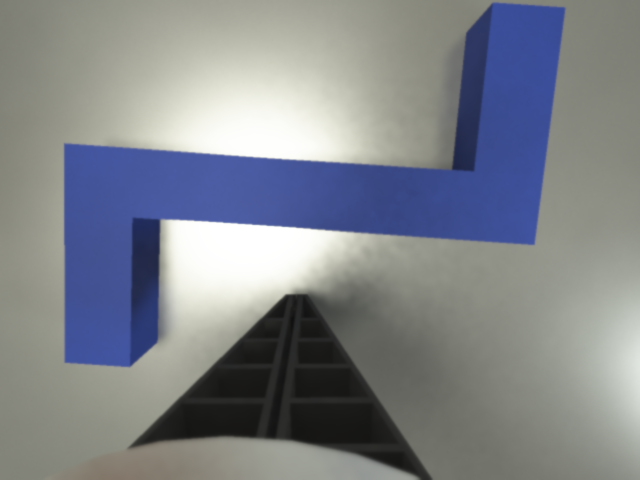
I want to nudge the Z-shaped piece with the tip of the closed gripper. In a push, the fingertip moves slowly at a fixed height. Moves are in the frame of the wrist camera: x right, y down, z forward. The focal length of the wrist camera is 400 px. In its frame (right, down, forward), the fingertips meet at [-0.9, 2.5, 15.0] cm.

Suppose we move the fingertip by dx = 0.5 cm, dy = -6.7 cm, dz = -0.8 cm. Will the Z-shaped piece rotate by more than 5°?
No.

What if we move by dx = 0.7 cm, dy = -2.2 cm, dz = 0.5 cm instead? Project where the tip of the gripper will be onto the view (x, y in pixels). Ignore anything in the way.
[316, 248]

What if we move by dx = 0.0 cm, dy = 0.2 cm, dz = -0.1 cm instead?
[296, 312]
